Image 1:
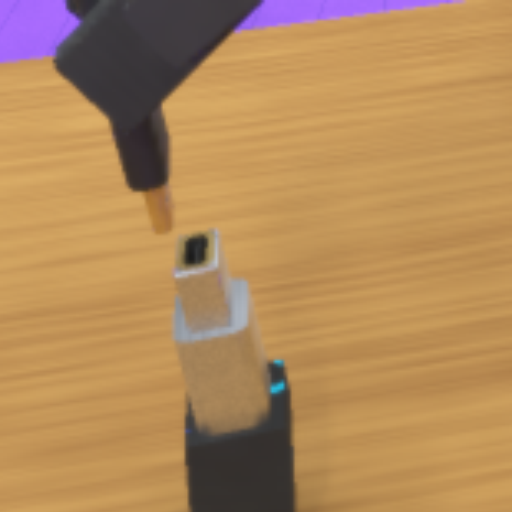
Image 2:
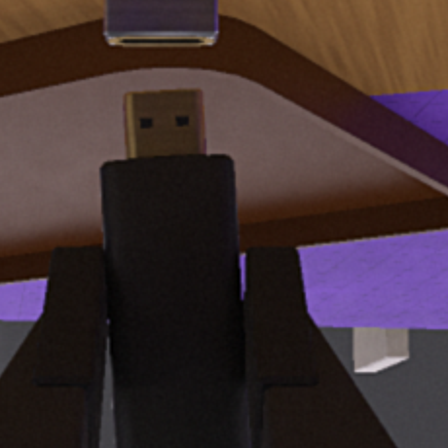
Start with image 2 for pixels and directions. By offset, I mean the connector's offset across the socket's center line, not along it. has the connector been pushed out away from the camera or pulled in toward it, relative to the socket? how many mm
pushed out away from the camera, 3 mm
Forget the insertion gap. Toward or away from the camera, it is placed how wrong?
Too far away from the camera
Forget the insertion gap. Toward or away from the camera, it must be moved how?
Toward the camera
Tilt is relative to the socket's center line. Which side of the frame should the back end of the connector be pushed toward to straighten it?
Left
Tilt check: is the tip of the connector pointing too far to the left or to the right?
left
